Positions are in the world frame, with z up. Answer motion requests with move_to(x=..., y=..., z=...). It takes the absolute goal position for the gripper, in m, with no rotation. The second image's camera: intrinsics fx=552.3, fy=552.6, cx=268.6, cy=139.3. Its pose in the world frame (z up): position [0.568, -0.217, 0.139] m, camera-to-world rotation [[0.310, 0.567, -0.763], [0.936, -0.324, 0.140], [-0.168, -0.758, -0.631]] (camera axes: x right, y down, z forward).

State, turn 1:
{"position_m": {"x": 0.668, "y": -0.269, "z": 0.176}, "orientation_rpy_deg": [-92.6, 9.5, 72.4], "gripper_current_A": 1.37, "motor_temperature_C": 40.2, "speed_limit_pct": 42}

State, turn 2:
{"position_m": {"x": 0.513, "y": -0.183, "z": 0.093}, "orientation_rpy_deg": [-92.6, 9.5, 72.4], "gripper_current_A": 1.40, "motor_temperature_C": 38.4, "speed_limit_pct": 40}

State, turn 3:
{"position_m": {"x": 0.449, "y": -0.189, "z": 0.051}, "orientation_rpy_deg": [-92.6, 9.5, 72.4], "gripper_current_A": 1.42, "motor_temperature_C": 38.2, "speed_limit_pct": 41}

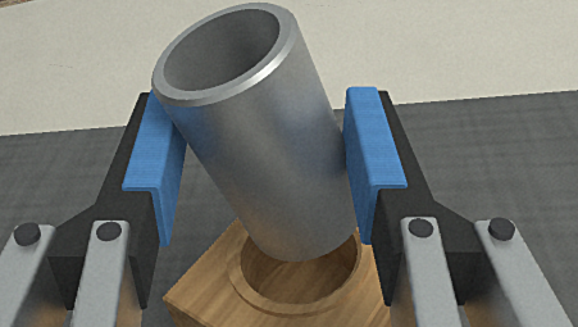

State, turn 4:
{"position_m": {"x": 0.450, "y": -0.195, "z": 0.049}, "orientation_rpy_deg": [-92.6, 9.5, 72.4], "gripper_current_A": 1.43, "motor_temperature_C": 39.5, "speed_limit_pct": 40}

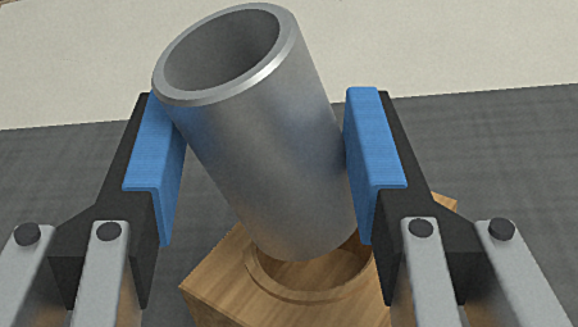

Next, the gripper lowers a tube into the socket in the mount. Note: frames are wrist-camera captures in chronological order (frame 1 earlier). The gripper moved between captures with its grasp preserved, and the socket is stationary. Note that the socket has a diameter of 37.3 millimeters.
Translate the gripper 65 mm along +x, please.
move_to(x=0.515, y=-0.195, z=0.049)
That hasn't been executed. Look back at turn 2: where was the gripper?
{"x": 0.513, "y": -0.183, "z": 0.093}
